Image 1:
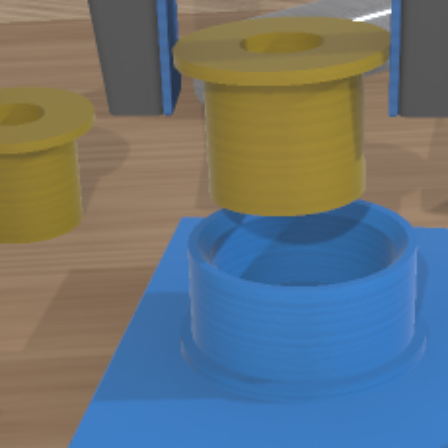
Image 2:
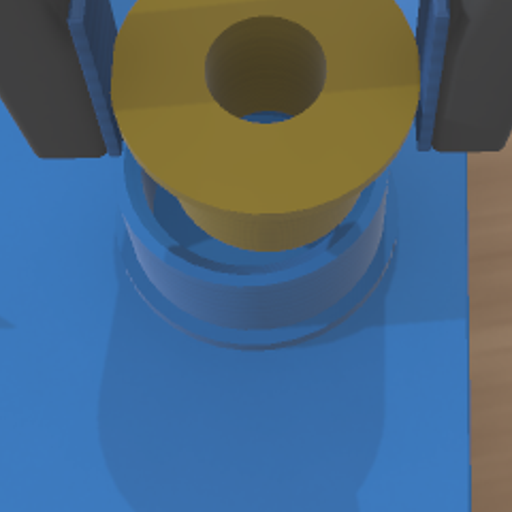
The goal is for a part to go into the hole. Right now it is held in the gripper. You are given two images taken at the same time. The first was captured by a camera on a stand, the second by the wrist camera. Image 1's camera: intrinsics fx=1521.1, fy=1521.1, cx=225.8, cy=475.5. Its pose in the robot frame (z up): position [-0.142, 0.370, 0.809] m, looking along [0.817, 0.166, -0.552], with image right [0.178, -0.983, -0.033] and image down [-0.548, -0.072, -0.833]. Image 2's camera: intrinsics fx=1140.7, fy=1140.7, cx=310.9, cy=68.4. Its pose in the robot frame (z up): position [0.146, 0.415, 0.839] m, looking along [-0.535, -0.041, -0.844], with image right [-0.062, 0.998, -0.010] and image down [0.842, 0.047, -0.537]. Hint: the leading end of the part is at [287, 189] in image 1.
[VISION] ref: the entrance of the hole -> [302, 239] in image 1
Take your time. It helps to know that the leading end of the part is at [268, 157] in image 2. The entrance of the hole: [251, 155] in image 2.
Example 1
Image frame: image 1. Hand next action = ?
Tilt the part's tail end 4° toward the viewer, pivoting on its bottom. Shift the part 2 mm to the right and 4 mm toward the viewer. Then push it straight in.
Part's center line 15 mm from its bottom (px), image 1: [283, 94]
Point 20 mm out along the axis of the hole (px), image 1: [301, 117]
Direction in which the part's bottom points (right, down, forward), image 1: [0.06, 0.87, 0.49]
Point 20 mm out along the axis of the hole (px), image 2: [241, 73]
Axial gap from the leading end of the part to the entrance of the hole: 7 mm
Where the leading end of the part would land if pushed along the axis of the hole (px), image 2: [270, 182]
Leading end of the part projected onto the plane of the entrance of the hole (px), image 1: [287, 228]
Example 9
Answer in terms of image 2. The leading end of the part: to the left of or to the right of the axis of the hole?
Right
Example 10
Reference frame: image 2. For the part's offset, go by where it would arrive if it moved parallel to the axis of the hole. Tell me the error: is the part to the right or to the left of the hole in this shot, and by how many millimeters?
To the right, 2 millimeters
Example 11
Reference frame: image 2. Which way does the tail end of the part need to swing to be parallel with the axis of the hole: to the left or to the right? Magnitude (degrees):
1° left
